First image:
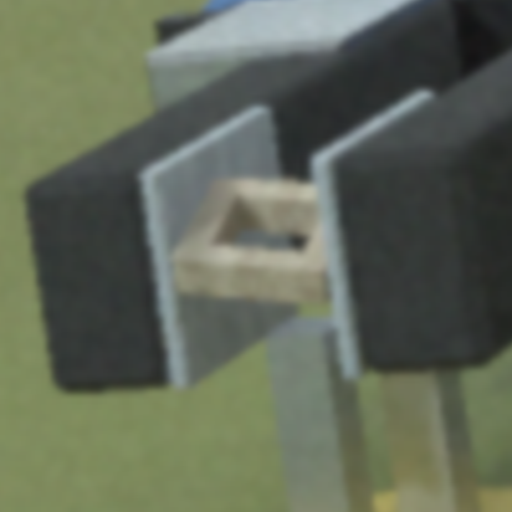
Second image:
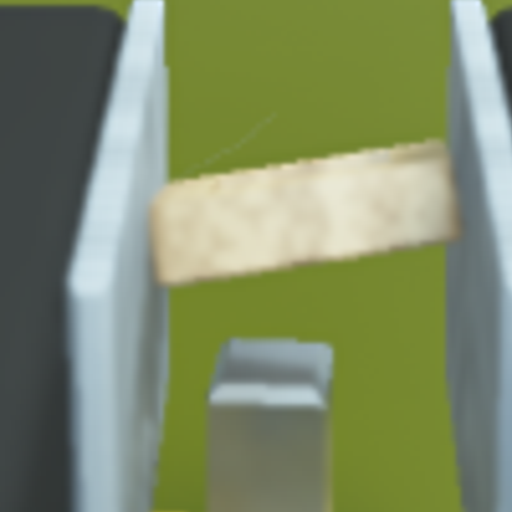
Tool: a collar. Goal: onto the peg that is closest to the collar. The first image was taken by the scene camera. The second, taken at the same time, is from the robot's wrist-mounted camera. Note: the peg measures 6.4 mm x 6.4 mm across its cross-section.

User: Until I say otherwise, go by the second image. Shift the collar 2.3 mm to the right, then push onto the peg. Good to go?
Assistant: Not yet. That move goes the wrong way. Tilt the collar's top 9 degrees to the right and 20 degrees toward the viewer, pivoting on its bottom. Turn it 5 degrees clockwise, as seen from its top. Shift the collar 2.3 mm to the left. Then guide it straight on.

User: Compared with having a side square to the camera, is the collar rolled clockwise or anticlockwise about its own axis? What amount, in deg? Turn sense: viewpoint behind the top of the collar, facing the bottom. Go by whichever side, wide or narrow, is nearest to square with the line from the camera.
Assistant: clockwise, 2 degrees
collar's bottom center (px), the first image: (273, 258)
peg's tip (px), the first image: (304, 322)
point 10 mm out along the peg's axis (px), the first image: (290, 227)
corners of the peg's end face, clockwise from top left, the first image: (272, 329), (292, 318), (337, 315), (317, 327)
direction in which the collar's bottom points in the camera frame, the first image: [0.21, 0.84, 0.49]
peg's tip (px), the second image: (271, 362)
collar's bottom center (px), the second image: (313, 248)
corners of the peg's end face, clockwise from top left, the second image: (232, 338), (320, 342), (312, 387), (220, 383)
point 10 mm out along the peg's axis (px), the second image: (270, 194)
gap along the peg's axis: 6.9 mm
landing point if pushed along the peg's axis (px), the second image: (313, 364)
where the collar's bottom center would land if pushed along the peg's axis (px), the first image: (283, 323)
